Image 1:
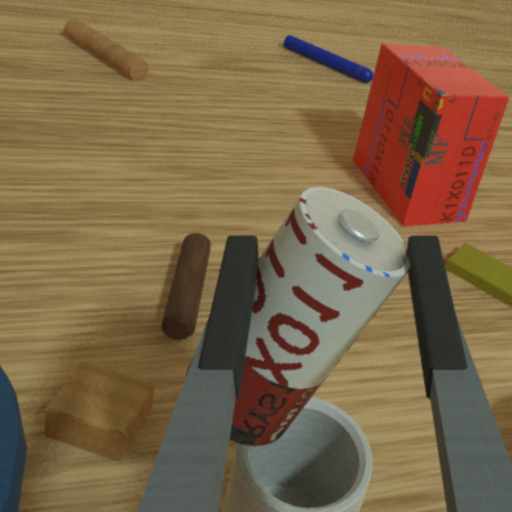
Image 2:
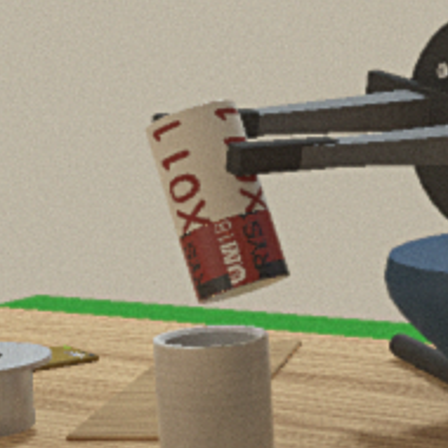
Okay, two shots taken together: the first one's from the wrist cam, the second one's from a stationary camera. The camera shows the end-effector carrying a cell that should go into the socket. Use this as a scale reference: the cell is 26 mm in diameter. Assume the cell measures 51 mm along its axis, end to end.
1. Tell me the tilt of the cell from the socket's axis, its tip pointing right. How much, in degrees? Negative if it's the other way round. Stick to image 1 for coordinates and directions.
-19
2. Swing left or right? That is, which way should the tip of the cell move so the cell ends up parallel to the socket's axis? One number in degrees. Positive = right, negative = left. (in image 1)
19
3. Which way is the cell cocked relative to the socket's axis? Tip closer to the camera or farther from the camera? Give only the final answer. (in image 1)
Closer
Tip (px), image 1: (238, 394)
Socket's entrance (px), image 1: (305, 450)
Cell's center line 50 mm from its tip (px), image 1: (357, 228)
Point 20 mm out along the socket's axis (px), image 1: (321, 389)
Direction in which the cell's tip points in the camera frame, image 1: [-0.52, 0.79, 0.32]
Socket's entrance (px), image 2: (210, 336)
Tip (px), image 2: (244, 290)
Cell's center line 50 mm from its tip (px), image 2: (190, 116)
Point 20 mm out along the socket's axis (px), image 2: (206, 264)
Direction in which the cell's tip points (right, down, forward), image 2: [0.29, 0.93, -0.21]
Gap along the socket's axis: 14.6 mm
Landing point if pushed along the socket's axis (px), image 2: (247, 344)
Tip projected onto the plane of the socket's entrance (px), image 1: (229, 439)
